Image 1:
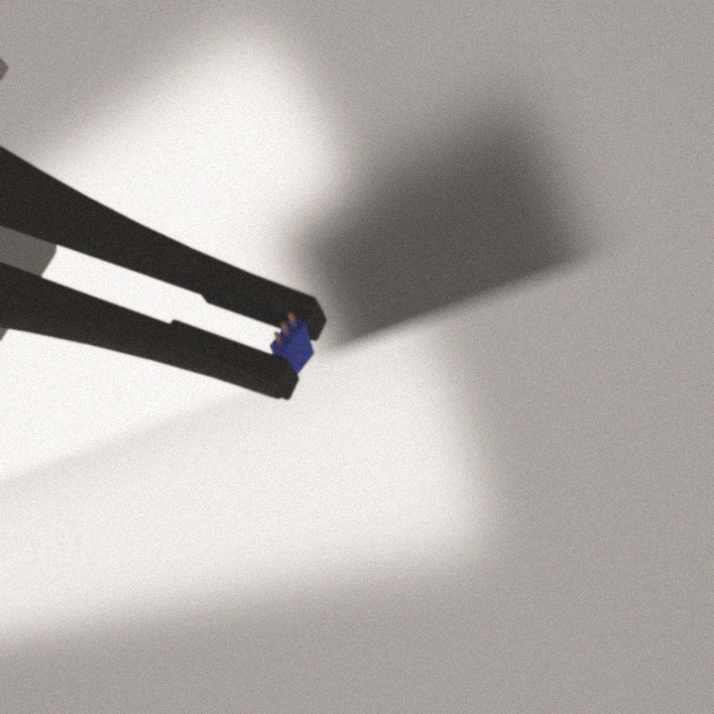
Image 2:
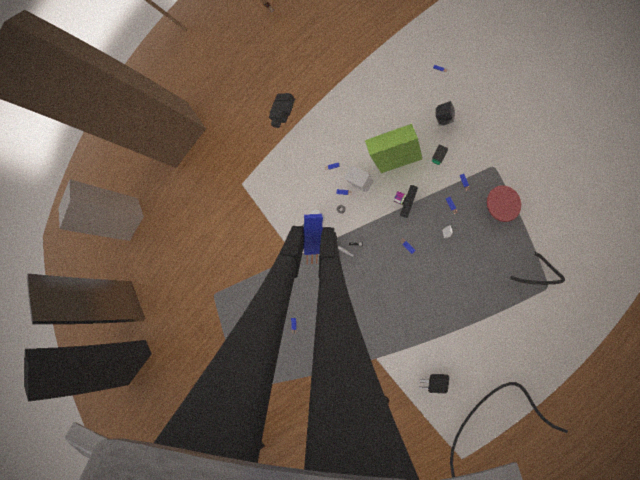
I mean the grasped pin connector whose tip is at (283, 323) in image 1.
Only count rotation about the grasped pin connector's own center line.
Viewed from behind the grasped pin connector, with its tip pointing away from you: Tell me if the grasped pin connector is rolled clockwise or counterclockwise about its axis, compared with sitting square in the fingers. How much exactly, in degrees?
counterclockwise, 13 degrees
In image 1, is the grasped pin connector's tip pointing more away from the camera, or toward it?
toward
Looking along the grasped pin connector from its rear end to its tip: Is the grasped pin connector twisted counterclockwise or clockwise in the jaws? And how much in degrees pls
counterclockwise, 13 degrees
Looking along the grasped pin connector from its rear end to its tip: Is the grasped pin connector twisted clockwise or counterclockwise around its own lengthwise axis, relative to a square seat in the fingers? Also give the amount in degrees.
counterclockwise, 13 degrees
